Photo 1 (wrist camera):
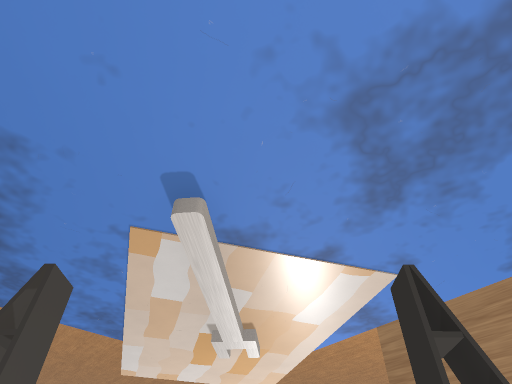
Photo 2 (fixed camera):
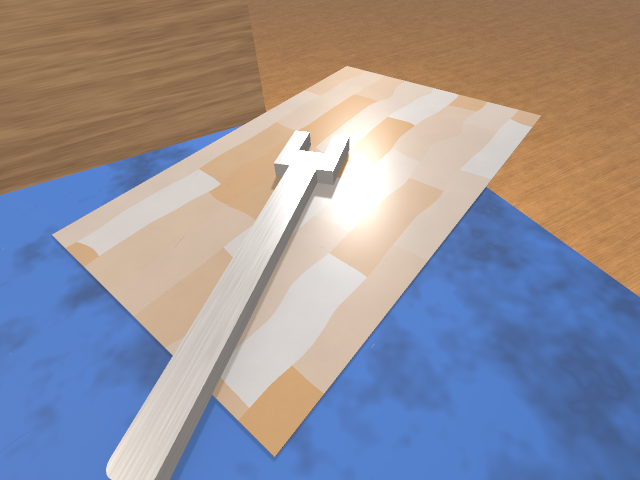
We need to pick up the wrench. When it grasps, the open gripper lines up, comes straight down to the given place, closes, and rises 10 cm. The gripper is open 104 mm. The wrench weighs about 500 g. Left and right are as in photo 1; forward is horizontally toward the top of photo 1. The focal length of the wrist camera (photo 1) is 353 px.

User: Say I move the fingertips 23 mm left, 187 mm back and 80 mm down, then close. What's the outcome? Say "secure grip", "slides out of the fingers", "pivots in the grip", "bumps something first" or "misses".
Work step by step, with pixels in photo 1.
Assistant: Open fingertips: (159, 307) and (280, 307)
Their height above the table: 7 mm
Way in: clear.
The fingers overlap it by 4 mm from their tips.
Width at the pads: 20 mm
Once gripped, the pads press on it about 5° from head-on.
Weight: about 500 g
Center of mass: (223, 306), 1 mm horizontally from the middle of where it's gripped
The pads can hold that.
Answer: secure grip

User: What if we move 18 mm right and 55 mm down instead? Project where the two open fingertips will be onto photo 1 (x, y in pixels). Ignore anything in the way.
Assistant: (157, 160) and (404, 160)

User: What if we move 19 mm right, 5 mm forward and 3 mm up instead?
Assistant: (117, 277) and (468, 278)

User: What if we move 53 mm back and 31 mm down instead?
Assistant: (132, 277) and (347, 278)

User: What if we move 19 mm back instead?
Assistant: (85, 303) and (380, 305)

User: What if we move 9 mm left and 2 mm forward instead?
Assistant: (32, 271) and (368, 273)

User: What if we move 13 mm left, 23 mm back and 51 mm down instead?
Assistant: (100, 204) and (324, 204)
